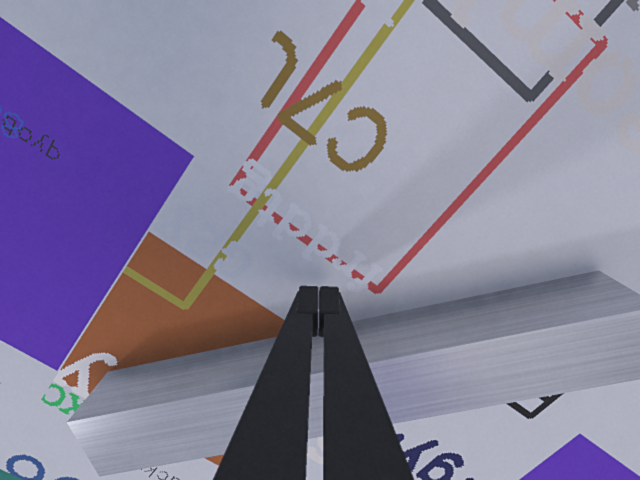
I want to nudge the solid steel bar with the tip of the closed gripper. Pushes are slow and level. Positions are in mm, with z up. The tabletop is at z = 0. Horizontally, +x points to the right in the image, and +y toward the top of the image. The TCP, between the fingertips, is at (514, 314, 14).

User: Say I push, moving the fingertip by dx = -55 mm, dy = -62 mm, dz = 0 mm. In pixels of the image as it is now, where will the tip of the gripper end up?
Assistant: (184, 431)

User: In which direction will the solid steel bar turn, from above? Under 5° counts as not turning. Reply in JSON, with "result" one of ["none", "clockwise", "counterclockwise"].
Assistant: {"result": "counterclockwise"}

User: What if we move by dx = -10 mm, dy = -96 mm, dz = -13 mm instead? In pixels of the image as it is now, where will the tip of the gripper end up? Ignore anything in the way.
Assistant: (297, 465)

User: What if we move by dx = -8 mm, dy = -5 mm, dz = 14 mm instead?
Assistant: (292, 332)

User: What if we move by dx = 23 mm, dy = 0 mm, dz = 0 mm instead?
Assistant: (384, 298)
